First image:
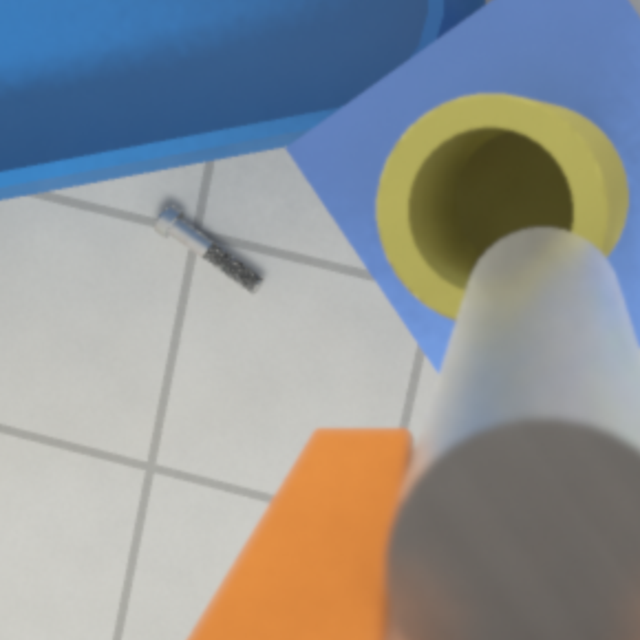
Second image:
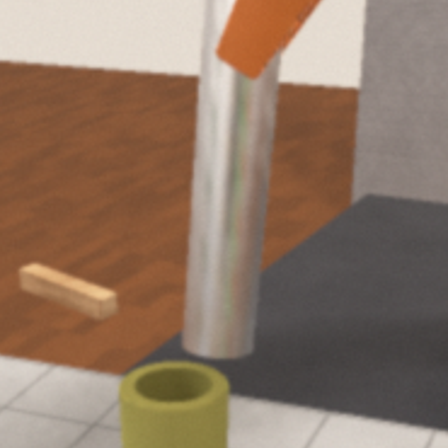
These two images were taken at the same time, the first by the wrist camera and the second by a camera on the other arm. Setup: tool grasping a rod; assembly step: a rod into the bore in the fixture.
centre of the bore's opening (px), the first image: (490, 211)
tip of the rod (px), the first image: (543, 304)
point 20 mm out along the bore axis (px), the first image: (459, 221)
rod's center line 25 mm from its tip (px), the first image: (543, 354)
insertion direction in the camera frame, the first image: [0.11, -0.13, 0.99]
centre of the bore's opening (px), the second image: (173, 384)
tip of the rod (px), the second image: (217, 346)
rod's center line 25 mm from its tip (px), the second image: (226, 237)
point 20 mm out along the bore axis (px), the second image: (171, 302)
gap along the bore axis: 7.0 mm
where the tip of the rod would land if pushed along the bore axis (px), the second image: (217, 374)
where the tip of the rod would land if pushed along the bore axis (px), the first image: (550, 297)
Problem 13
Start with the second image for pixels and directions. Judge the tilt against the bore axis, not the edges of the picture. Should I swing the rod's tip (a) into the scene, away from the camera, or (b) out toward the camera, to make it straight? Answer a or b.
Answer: a
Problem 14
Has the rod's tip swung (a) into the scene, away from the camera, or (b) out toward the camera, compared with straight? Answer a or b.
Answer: b
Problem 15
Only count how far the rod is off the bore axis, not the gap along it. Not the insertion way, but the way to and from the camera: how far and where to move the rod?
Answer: 4.9 mm closer to the camera
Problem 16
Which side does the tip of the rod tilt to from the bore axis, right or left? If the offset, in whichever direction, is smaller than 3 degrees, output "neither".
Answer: left
